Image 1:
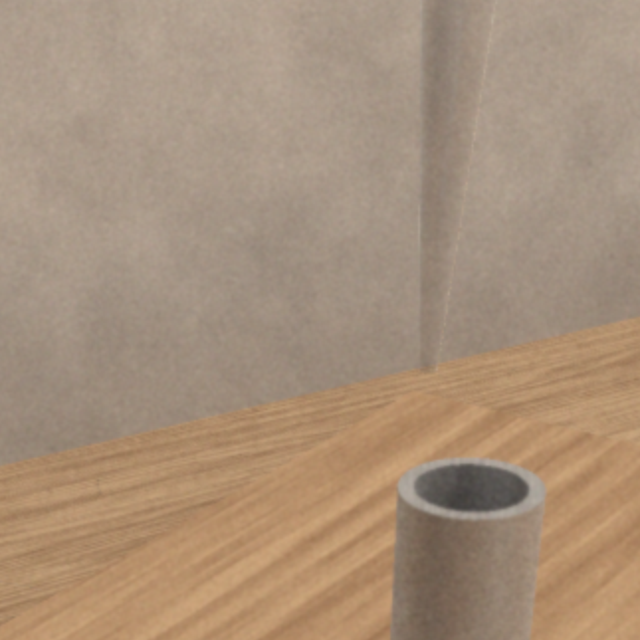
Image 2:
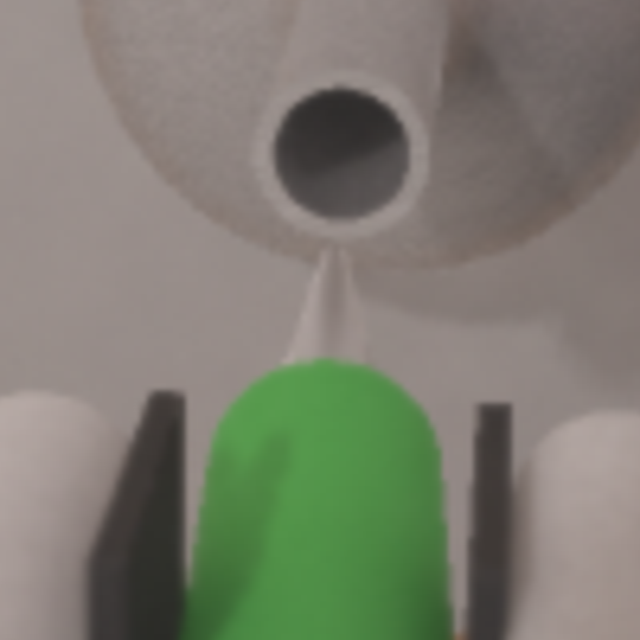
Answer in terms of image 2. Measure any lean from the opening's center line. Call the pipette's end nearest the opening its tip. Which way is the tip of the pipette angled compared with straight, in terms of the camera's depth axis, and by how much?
Away from the camera, 3°
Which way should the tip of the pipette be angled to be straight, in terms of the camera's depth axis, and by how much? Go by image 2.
Toward the camera, 3°
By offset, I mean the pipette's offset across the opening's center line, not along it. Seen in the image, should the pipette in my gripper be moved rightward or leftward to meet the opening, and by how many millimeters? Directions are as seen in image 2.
Leftward, 1 mm
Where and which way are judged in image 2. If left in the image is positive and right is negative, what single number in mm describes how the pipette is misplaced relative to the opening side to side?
-1 mm
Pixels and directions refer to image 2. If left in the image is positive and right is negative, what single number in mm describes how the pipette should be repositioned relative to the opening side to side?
+1 mm
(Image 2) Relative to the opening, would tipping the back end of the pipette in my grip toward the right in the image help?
No
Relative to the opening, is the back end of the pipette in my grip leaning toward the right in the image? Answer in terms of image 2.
Yes
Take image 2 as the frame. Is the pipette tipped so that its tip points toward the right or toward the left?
Its tip points toward the left.
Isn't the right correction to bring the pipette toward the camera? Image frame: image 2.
Yes
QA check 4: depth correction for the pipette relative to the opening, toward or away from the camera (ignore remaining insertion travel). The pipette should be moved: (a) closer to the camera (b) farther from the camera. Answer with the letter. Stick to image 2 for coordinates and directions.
a
